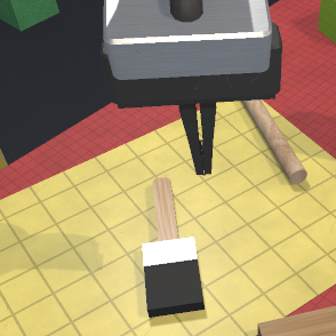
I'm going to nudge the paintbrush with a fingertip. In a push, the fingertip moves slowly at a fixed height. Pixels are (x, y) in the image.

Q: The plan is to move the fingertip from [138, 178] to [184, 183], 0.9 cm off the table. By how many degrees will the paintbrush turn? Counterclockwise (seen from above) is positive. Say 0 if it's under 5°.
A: -19
